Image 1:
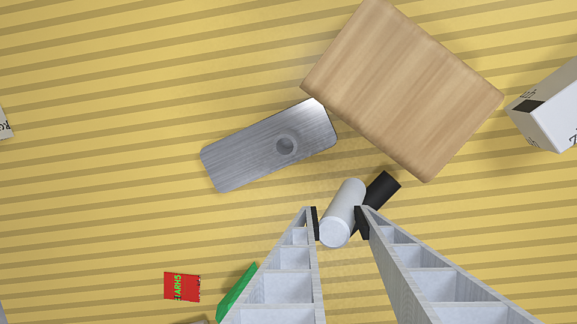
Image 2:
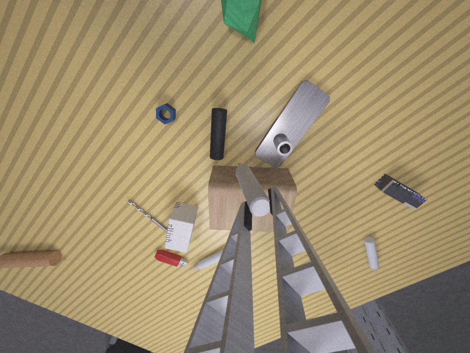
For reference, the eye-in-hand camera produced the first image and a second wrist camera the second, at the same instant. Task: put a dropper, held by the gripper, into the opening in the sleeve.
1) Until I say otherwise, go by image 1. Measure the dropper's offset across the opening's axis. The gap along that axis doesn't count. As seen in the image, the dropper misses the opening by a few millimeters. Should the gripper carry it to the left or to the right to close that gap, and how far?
To the left, 39.8 mm

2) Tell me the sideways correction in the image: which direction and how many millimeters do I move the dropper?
Left, 39.8 mm

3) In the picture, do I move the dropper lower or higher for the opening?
Move it higher in the picture.

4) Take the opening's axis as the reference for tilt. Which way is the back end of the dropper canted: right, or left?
It's canted left.

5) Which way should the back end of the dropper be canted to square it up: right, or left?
It should be canted right.

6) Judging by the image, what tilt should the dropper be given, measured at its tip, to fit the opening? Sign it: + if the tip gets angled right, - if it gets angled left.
-12°
